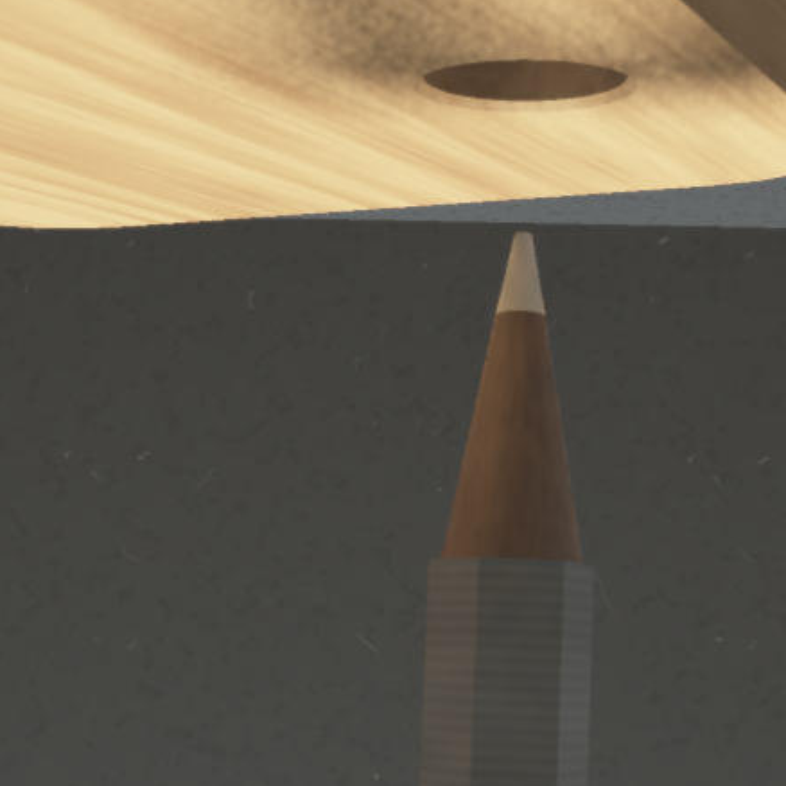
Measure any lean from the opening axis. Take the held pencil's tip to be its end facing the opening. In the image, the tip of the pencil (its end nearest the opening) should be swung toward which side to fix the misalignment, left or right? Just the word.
left
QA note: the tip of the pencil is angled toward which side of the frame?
Right
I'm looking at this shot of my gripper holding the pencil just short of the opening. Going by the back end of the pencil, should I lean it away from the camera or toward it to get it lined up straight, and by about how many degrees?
Away from the camera, 5°
